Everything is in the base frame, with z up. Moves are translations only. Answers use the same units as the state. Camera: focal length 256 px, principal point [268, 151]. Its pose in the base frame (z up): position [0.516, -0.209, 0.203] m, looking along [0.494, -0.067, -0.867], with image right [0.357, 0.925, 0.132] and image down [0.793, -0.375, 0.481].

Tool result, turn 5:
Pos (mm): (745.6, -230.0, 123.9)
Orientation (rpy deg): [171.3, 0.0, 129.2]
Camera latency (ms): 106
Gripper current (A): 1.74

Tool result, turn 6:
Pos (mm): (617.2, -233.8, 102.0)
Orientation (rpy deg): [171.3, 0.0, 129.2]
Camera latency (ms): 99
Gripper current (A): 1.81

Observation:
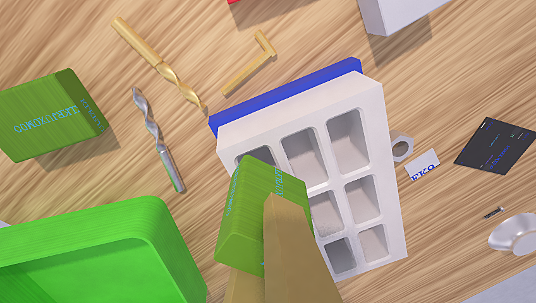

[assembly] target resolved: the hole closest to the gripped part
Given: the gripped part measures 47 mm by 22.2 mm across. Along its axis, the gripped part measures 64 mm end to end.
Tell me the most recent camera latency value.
99 ms
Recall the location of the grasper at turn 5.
(745.6, -230.0, 123.9)
